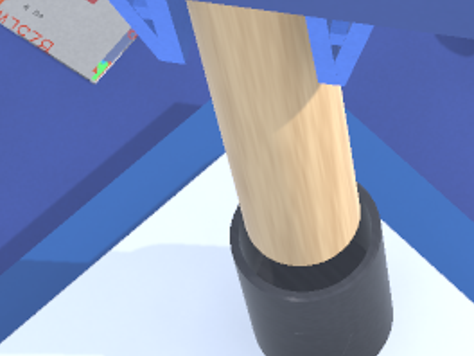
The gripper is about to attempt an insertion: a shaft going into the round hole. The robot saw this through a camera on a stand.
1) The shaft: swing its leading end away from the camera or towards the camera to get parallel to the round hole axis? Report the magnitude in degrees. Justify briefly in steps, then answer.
If it were straight, the shaft would be seen about 28° from end-on
It's seen about 28° from end-on
Its top leans 28 - 28 = 0°
So: 0°

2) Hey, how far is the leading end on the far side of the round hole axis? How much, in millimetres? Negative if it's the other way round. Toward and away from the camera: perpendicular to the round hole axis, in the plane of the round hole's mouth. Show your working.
Leading end at (302, 213), round hole at (305, 231)
Gap along the axis ≈ 4.0 mm
Pushed straight in, it lands at (304, 225)
Its miss has a component of 5.8 px away from the camera
Scale that way ≈ 5.87 px/mm
Offset = 5.8 / 5.87 = 1.0 mm
So: +1.0

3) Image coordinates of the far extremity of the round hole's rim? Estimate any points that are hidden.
(293, 174)

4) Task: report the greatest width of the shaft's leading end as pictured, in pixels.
116

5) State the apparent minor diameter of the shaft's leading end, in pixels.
102

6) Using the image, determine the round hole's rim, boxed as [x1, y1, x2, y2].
[239, 172, 371, 291]

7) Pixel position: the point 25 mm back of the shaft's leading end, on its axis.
(285, 132)

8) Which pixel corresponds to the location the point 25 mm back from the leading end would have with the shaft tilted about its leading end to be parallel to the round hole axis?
(285, 131)
